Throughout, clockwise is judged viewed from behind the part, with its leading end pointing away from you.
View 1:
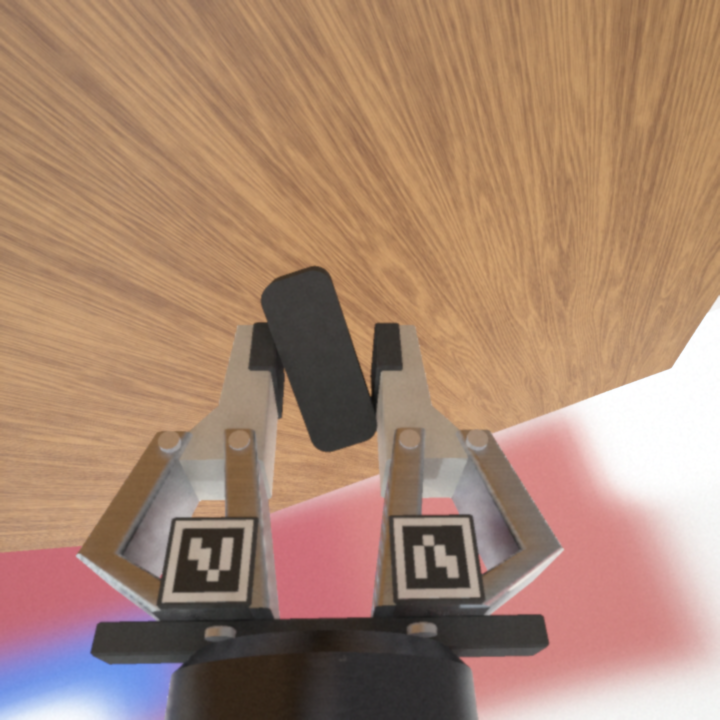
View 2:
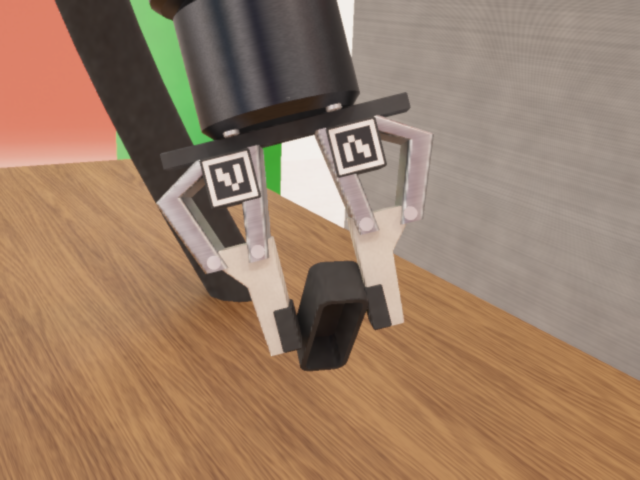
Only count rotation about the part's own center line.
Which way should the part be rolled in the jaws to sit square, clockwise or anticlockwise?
clockwise
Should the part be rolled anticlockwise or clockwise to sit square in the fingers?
clockwise
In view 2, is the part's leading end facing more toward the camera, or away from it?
toward
